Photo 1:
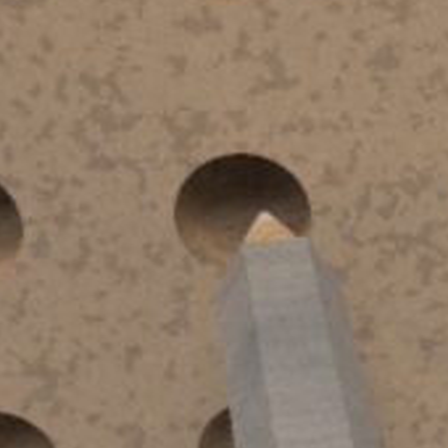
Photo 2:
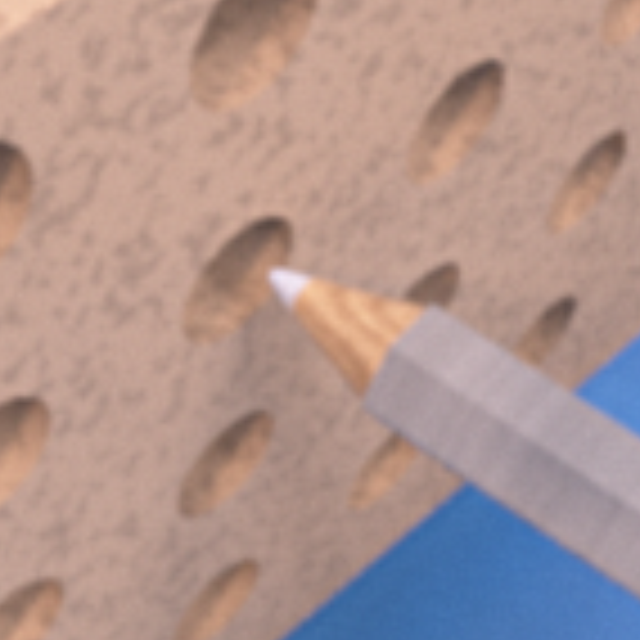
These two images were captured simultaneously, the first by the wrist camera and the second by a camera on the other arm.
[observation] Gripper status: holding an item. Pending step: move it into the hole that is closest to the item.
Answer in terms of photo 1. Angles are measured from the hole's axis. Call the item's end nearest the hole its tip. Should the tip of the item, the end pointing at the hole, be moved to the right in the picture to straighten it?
Yes
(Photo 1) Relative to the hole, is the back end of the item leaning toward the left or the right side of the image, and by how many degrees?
Toward the right side, 5 degrees
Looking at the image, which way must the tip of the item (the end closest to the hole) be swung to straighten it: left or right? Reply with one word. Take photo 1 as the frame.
right
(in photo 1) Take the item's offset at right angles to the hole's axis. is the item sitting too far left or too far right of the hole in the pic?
too far right
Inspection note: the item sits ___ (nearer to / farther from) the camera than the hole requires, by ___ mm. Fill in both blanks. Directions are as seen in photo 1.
Nearer to, 1 mm
